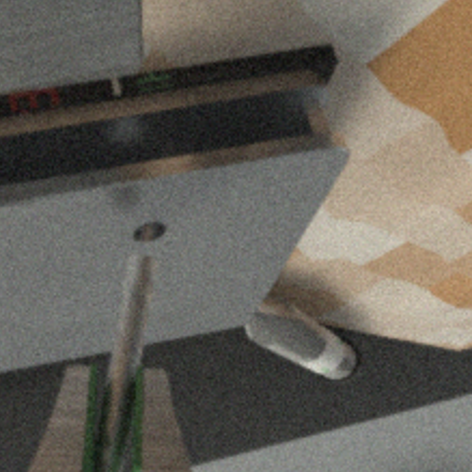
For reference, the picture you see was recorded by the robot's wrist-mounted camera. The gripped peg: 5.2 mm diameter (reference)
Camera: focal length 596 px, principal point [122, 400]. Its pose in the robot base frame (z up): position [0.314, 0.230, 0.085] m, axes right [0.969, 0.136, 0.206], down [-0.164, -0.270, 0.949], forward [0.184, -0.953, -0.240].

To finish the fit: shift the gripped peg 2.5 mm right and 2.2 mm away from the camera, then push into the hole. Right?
Not yet. Tilt the gripped peg's rear end 21 deg right and 4 deg away from the camera, pivoting on its tip. Then make that move, and guide it straight in.

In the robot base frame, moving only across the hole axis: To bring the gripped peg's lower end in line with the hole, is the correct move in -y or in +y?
-y

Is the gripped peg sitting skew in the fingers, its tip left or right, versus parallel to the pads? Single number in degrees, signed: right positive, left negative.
7

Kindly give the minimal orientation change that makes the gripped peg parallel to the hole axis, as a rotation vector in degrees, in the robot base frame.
[-2, 21, 0]

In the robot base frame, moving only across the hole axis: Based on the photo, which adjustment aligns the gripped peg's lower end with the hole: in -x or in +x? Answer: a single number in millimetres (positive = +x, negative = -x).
3.0

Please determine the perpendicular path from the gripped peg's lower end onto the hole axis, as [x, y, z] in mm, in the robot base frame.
[3.0, -1.4, 0.0]
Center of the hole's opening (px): [149, 232]
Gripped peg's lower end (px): [142, 261]
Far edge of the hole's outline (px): [151, 240]
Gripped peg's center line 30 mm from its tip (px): [114, 422]
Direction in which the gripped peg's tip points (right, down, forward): [0.17, -0.95, 0.26]
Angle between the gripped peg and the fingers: 23 deg
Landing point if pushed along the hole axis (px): [135, 230]
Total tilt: 22 deg
